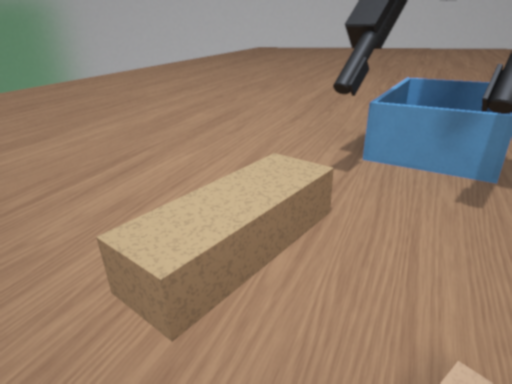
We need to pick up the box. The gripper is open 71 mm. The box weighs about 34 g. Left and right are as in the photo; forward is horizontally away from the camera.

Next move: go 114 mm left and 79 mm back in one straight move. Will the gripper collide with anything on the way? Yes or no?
No
